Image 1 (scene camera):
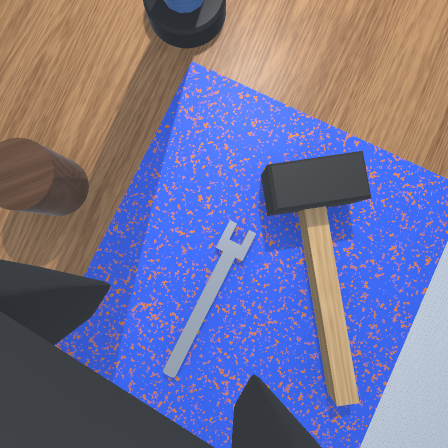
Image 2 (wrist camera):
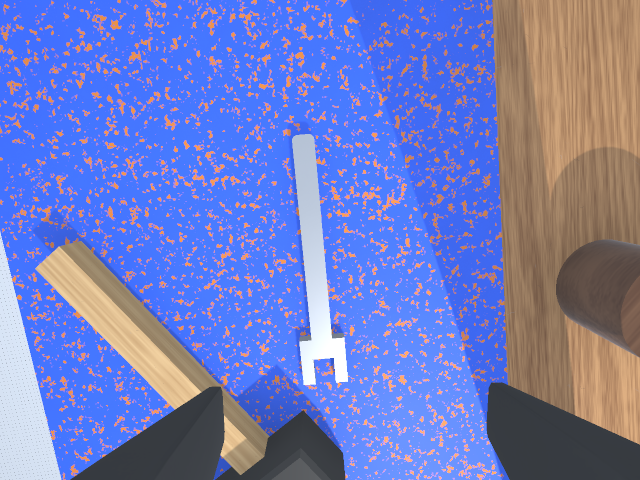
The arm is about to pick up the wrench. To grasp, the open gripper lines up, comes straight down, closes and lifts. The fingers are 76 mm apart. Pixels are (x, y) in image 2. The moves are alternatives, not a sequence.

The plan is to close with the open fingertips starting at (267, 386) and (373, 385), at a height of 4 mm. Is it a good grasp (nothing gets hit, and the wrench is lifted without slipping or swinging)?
Yes.

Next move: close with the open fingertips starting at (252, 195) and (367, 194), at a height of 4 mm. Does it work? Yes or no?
Yes

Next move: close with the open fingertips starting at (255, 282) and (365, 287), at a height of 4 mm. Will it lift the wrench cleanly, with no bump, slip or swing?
Yes.

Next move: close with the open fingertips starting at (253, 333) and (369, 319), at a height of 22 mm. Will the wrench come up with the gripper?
No.

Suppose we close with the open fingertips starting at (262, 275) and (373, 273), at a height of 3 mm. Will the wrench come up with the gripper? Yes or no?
Yes
